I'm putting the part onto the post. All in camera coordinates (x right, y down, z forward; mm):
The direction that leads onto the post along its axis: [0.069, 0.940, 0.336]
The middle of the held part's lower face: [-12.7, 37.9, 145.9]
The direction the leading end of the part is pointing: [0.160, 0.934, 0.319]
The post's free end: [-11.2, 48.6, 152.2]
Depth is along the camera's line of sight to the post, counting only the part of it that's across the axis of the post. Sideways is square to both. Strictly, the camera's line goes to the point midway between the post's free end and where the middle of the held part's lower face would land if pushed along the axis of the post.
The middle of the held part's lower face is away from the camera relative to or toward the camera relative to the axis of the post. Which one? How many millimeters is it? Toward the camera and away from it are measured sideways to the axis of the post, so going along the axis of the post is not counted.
Toward, 2.2 mm

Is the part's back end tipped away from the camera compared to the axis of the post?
Yes

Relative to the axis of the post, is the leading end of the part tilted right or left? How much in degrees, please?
Right, 5°

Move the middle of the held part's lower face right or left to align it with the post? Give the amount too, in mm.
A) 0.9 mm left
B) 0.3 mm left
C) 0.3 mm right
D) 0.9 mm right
D
